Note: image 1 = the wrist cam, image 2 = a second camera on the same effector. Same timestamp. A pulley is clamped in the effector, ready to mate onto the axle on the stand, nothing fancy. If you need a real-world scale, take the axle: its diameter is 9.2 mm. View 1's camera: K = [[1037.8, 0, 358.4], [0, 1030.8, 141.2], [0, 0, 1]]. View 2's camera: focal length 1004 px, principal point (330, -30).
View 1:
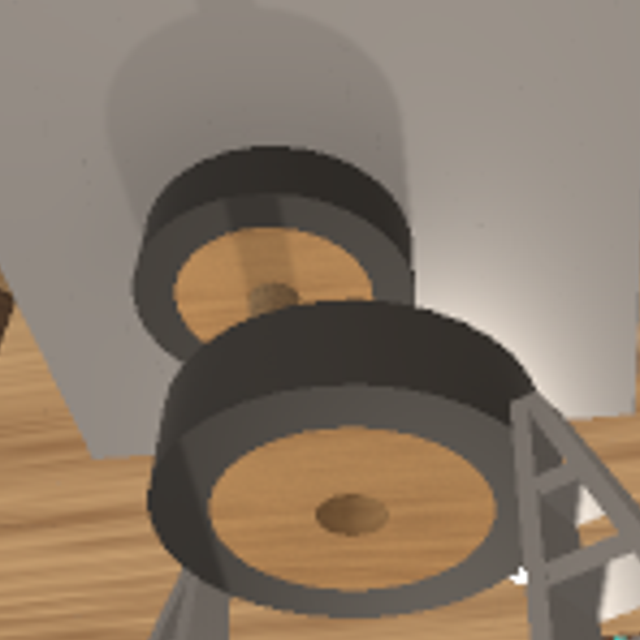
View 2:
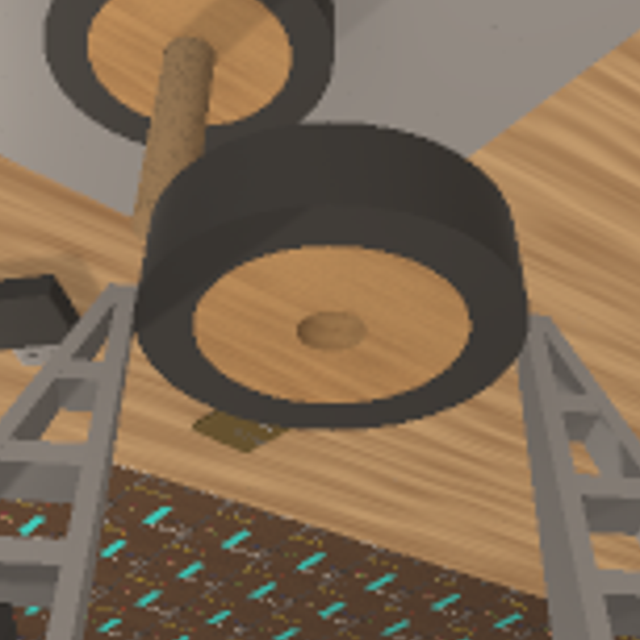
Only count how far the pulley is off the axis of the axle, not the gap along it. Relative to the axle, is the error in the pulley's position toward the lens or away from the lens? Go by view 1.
Toward the lens
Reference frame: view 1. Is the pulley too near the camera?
Yes
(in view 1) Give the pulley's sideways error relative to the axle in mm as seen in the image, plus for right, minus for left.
+13.4 mm
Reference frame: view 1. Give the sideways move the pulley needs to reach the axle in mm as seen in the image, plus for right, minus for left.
-13.4 mm
